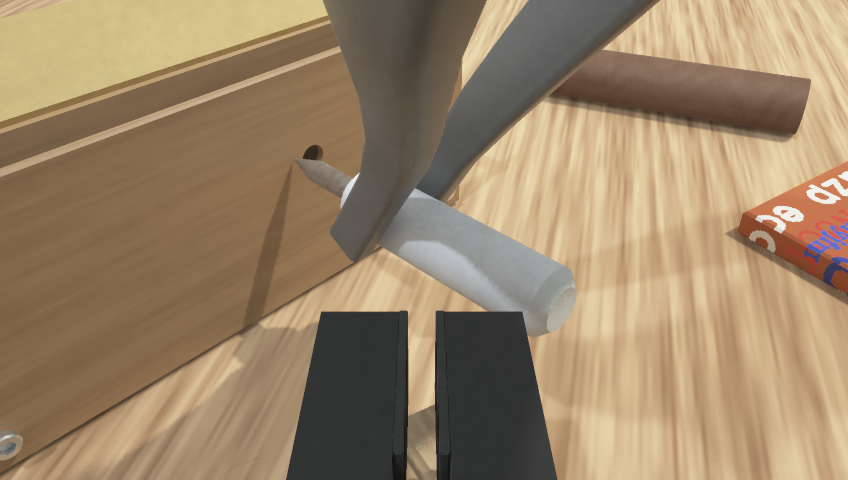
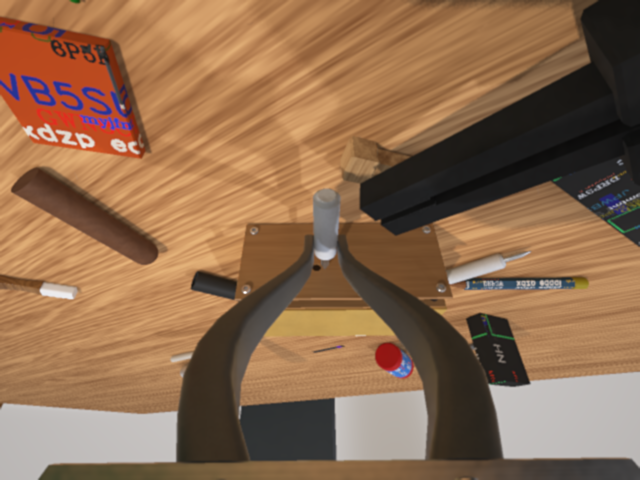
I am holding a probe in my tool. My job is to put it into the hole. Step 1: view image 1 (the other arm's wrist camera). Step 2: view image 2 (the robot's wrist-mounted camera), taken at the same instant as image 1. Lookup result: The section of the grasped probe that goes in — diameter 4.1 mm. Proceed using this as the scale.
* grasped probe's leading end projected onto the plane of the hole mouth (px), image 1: [293, 158]
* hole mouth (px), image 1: [313, 157]
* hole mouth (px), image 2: [316, 267]
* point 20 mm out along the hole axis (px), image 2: [316, 247]
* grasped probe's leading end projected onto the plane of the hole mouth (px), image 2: [324, 269]
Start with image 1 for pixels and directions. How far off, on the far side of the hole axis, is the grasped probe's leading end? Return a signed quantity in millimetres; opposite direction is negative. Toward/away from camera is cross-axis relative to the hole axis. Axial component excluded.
-4.2
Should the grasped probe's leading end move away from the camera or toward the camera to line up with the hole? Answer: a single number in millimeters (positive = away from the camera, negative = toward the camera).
4.2
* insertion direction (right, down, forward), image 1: [-0.71, -0.41, 0.57]
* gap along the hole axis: 0.7 mm
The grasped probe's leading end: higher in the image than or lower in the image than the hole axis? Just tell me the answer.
lower
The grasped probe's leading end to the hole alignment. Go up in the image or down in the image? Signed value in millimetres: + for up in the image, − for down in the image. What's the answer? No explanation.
2.0
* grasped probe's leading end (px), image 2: [324, 269]
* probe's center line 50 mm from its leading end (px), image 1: [511, 280]
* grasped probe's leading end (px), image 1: [295, 159]
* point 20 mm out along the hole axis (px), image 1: [386, 197]
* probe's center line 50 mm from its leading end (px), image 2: [326, 209]
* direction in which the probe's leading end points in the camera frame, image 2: [0.00, 0.56, 0.83]
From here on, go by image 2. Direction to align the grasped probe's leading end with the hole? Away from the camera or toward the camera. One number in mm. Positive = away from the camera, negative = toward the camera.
1.5
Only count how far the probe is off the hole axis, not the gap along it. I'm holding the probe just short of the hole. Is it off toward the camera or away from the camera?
It's off toward the camera.
